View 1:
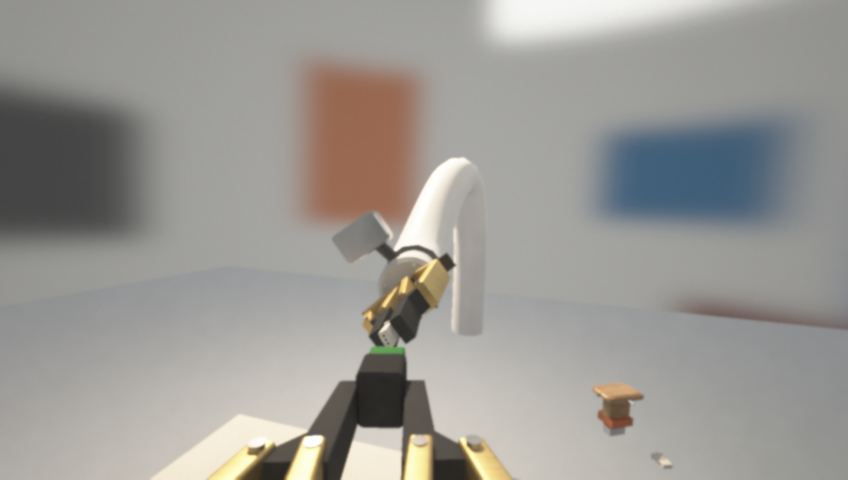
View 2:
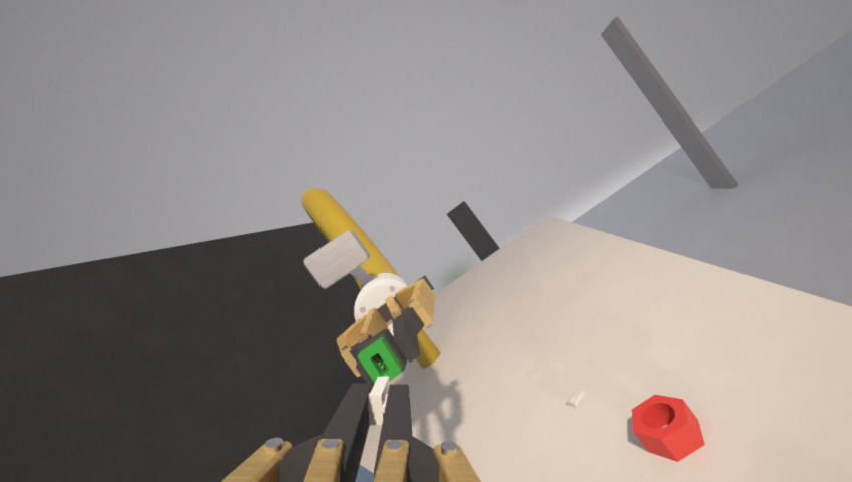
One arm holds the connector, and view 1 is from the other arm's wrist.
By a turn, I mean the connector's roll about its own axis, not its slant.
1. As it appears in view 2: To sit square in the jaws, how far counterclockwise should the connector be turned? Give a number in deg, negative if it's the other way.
-6.1

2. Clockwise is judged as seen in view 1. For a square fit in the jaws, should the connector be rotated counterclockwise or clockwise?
counterclockwise

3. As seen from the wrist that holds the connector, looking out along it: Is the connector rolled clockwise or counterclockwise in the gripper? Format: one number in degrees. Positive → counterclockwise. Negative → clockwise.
6.1

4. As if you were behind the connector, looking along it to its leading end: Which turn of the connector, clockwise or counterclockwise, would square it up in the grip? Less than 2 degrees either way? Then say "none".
clockwise
